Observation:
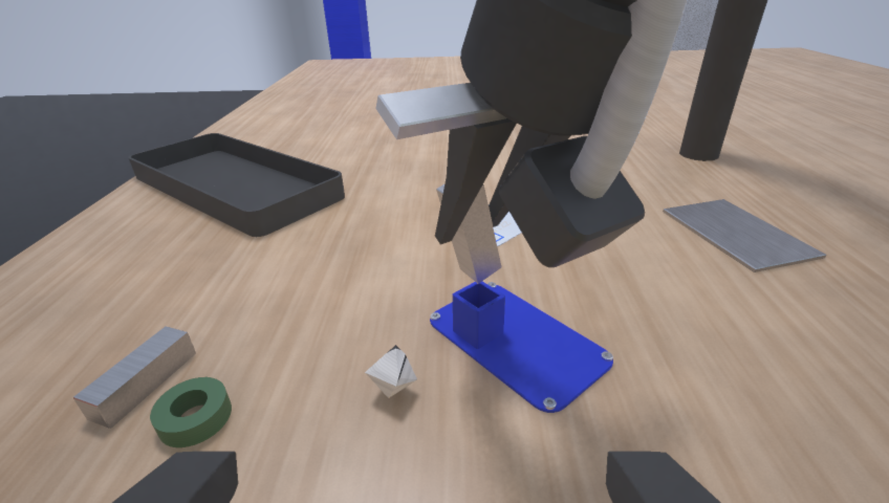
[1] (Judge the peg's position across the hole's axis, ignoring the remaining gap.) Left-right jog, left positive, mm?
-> 1.0 mm

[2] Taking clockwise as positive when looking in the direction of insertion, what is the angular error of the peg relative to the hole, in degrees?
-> 6°

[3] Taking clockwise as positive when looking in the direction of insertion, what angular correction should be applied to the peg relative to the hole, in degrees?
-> -6°

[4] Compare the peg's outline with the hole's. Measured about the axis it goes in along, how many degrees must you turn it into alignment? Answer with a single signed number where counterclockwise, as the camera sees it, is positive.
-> +6 degrees

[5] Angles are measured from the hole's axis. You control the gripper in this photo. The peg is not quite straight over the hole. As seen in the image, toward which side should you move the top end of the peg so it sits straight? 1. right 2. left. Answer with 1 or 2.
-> 1

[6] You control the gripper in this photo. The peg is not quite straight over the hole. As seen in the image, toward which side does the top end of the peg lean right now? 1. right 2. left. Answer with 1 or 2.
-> 2

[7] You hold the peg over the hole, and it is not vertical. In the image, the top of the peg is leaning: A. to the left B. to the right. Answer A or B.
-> A

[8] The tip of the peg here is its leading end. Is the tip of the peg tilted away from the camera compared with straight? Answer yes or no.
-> yes
